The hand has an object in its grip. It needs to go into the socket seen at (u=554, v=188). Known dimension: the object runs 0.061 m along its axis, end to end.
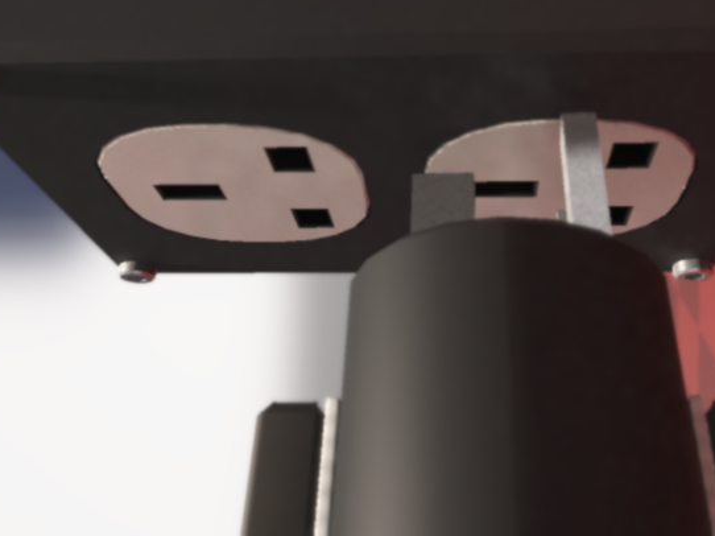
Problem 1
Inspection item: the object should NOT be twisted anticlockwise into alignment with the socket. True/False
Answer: True
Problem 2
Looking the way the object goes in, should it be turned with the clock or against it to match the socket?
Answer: With it
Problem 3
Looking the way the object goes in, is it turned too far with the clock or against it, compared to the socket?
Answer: Against it
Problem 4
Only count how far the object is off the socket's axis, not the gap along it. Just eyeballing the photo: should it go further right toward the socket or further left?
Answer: It should go further right.
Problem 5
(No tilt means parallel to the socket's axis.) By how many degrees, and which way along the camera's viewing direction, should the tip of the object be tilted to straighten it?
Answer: 9° toward the camera
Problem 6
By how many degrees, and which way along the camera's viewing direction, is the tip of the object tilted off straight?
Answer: 9° away from the camera
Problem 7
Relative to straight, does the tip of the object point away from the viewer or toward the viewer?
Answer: away
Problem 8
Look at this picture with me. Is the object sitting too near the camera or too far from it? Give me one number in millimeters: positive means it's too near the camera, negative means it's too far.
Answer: +14.8 mm
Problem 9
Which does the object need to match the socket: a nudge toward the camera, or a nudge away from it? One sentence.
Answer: It needs a nudge away from the camera.
